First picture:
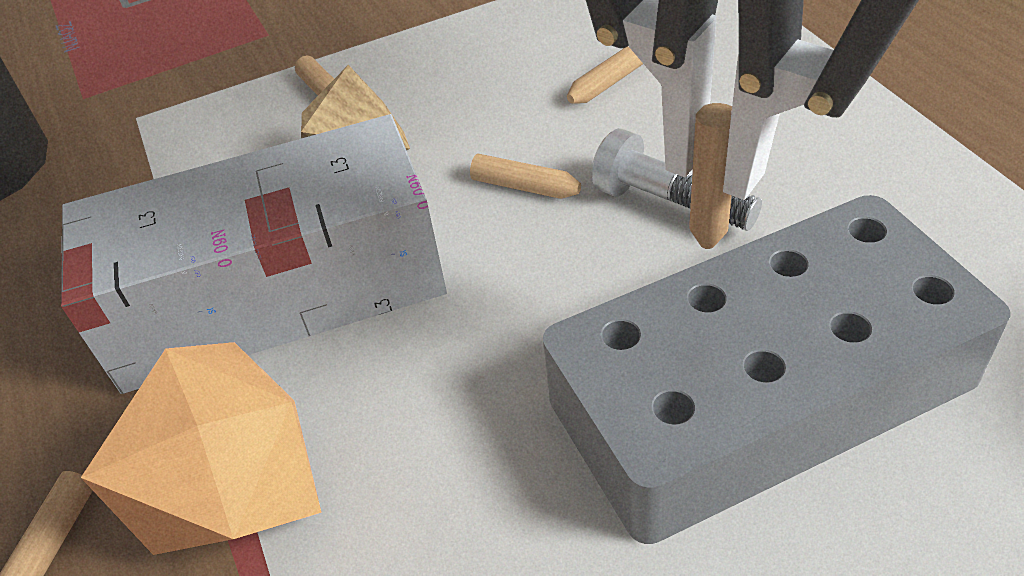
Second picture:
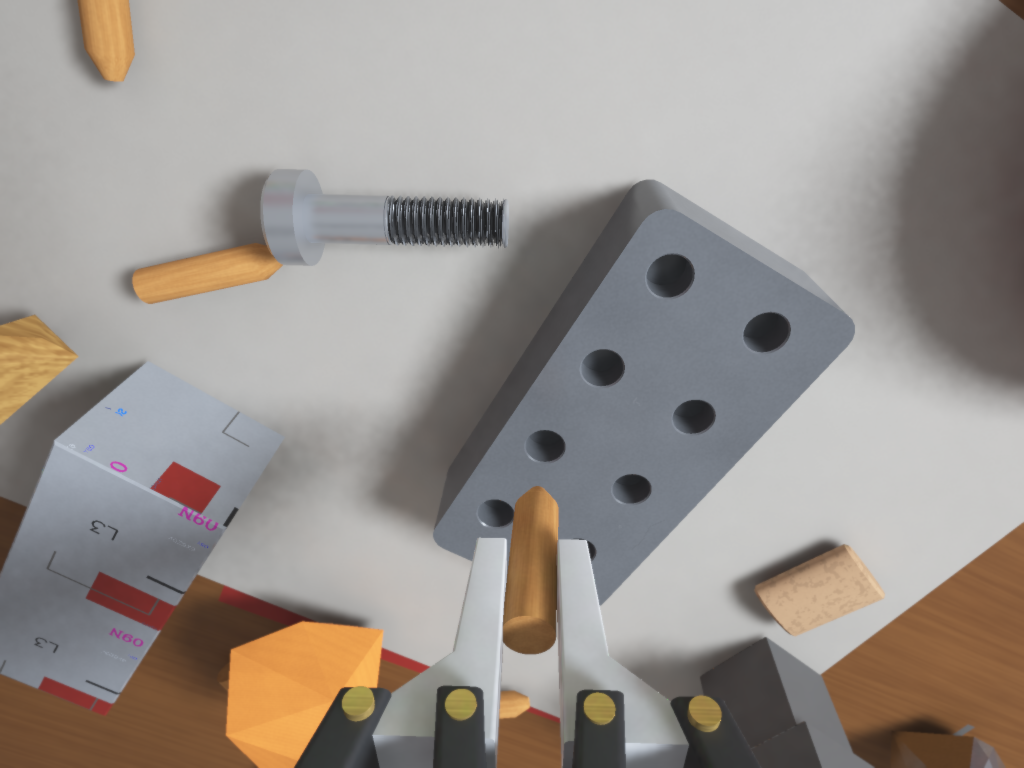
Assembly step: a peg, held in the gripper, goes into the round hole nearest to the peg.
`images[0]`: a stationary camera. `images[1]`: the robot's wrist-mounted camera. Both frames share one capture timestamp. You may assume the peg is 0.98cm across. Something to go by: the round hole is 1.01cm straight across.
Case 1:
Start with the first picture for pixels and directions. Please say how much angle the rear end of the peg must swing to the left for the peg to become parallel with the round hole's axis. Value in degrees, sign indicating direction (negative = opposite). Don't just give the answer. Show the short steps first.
Tip at (707,243)
30 mm back along its center line: (714,151)
If it were straight, that would be at (715,154)
The difference has a component of 0.7 px to the left
At about 4.28 px/mm, that's 0.7 / 4.28 = 0.2 mm
Its rear end leans asin(0.2 / 30) = 0° that way
Final answer: 0
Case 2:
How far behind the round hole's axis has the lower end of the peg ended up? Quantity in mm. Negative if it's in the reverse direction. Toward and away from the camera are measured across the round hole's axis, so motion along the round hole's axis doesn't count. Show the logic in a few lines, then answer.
The first picture: tip at (707,243), round hole at (706,297)
The second picture: tip at (537,493), round hole at (544,447)
Let g be the gap along the axis, d the offset away from the first picture's camera, and s the offset to the right in the first picture
s ≈ -1.0 mm
In the first picture it looks 14.1 mm out along the axis: 0.67 g + 0.74 d = 14.1
In the second picture it looks 10.7 mm out along the axis: 0.58 g - 0.74 d - 0.33 s = 10.7
Solving: g = 19.6 mm, d = 1.3 mm
Final answer: +1.3
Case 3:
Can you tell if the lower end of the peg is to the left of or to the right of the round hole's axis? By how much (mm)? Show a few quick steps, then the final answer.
Tip at (707,243), round hole at (706,297)
Gap along the axis ≈ 19.5 mm
Pushed straight in, it lands at (703,293)
Its miss has a component of 3.6 px to the left
Scale that way ≈ 3.69 px/mm
Offset = 3.6 / 3.69 = 1.0 mm
Final answer: 1.0 mm left
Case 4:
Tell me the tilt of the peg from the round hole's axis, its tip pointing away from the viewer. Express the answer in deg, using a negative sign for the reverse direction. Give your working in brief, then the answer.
Tip at (707,243)
30 mm back along its center line: (714,151)
If it were straight, that would be at (715,154)
The difference has a component of 3.0 px away from the viewer
At about 2.69 px/mm, that's 3.0 / 2.69 = 1.1 mm
Its rear end leans asin(1.1 / 30) = 2° that way, so its tip points toward the viewer
Final answer: -2
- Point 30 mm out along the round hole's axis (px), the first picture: (713,218)
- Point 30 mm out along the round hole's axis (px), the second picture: (543,527)
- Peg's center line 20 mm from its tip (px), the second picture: (533,553)
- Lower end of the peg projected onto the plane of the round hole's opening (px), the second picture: (539,444)
